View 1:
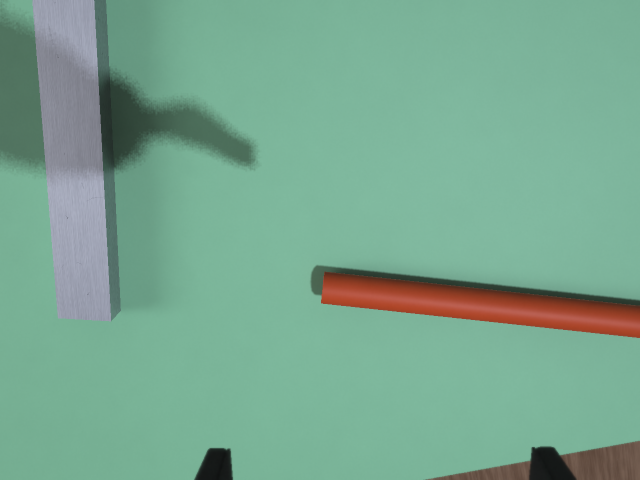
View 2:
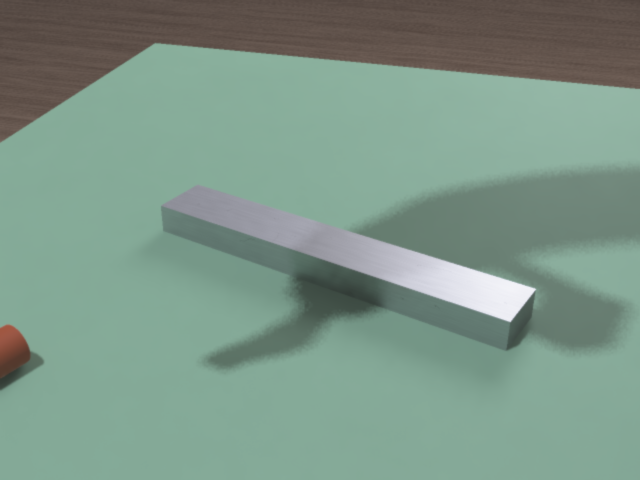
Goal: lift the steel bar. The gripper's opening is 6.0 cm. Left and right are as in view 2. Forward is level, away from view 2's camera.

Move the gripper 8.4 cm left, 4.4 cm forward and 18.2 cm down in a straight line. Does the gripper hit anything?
No
